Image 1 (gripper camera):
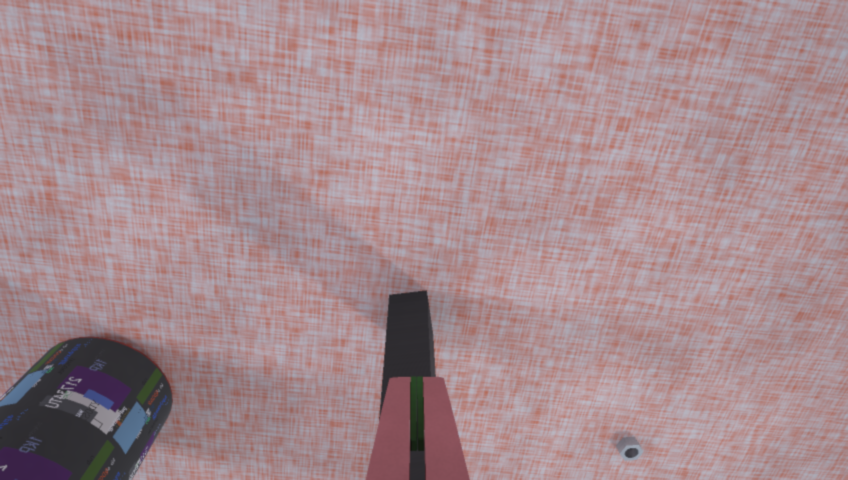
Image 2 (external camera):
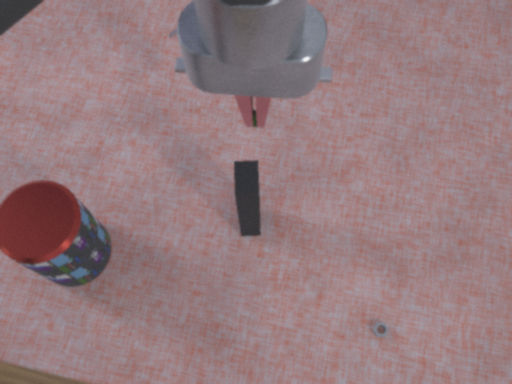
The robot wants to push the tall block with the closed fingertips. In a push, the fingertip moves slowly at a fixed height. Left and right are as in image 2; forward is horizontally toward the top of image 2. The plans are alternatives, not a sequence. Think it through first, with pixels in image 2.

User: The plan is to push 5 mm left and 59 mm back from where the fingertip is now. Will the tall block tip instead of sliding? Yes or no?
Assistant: Center of mass: [248, 202]
Path: [255, 125] to [249, 188]
The push is 117 mm up, and the edge of the base is 17 mm past the center of mass.
Tipping takes table friction over about 0.1, and most tables have more.
Answer: Yes

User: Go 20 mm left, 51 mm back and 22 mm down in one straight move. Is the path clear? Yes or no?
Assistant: Path of the gripper's tip: [255, 125] to [233, 189]
Height above the table: 117 mm to 94 mm
After 37 mm, a finger hits the tall block at [252, 160].
Answer: No

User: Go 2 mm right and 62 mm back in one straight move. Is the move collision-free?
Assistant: Path of the gripper's tip: [255, 125] to [258, 192]
Height above the table: 117 mm to 117 mm
After 34 mm, a finger hits the tall block at [258, 160].
Answer: No.
